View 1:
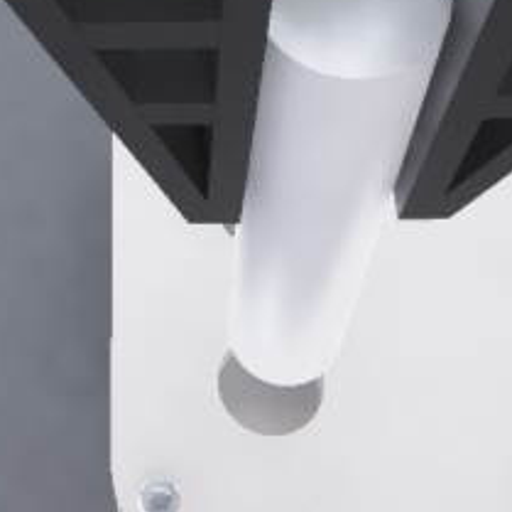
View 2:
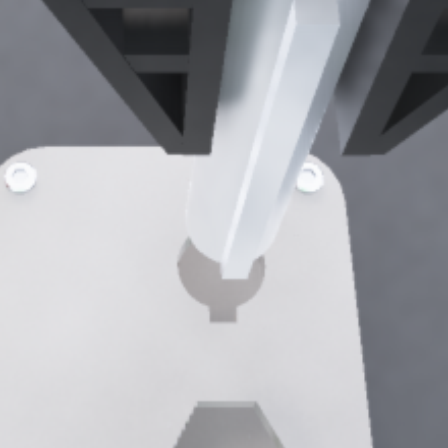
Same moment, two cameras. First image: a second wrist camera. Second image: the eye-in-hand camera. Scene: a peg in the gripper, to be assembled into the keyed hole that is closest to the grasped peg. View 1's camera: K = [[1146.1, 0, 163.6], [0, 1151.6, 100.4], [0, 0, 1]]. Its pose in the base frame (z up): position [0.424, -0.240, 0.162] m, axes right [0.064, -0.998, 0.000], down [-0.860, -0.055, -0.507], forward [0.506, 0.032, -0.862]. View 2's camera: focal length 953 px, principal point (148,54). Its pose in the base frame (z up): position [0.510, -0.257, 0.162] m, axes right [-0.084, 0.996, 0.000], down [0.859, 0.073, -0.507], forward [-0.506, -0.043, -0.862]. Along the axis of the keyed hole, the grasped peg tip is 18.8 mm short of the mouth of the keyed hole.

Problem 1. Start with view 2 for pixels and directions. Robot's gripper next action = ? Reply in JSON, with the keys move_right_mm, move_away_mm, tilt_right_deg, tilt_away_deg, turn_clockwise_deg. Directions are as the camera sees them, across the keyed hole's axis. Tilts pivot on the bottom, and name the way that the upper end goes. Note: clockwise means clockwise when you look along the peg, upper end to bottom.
{"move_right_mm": -0.1, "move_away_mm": 0.0, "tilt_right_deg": -1, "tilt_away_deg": 0, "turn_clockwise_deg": 0}
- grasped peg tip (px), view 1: (284,329)
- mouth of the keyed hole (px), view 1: (271,382)
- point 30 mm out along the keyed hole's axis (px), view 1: (295,290)
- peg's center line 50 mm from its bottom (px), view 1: (335,80)
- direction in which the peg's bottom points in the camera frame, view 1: [0.02, 0.51, 0.86]
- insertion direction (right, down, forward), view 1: [0.00, 0.51, 0.86]
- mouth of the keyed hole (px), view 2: (221,265)
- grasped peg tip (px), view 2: (231,219)
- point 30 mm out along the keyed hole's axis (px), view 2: (237,185)
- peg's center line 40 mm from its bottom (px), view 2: (272,66)
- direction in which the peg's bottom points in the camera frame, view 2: [-0.02, 0.50, 0.86]
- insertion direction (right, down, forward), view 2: [0.00, 0.51, 0.86]
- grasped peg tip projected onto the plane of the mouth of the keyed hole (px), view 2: (221,265)
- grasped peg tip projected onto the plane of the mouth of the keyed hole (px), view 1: (270,382)
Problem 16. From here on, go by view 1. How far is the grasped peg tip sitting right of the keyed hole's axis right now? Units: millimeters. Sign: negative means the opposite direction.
-0.1
